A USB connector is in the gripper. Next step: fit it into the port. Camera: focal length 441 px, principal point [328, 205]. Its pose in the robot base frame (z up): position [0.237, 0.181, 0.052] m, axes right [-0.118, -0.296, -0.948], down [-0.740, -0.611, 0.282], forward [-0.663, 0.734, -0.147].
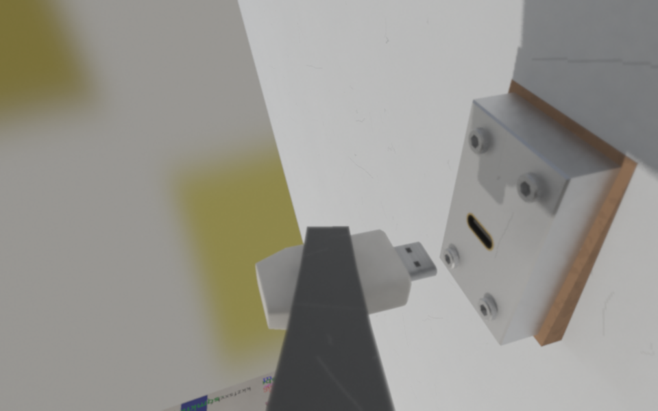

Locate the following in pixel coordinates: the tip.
[427, 258]

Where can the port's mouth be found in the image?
[479, 231]

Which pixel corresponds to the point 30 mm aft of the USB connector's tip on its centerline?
[273, 292]

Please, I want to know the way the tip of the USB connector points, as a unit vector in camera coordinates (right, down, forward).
[0.95, -0.17, 0.24]

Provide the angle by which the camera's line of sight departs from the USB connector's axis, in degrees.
65.1 degrees

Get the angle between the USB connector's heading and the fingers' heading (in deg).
73.4 degrees

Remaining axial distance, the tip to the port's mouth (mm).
12 mm

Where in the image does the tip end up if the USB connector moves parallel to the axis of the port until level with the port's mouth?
[482, 244]

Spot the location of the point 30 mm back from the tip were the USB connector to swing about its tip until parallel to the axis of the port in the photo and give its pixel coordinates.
[274, 296]

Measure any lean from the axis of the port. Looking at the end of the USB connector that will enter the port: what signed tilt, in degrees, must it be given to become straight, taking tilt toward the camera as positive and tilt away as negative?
1.7°

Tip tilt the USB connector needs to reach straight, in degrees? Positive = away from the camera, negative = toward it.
-1.7°

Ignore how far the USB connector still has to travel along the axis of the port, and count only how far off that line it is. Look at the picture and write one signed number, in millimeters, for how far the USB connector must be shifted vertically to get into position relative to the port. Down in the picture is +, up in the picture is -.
-3 mm

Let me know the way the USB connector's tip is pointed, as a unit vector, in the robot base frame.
[-0.14, 0.00, -0.99]

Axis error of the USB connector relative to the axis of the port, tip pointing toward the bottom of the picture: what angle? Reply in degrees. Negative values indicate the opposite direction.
1.3

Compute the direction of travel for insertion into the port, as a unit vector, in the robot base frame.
[-0.11, 0.00, -0.99]
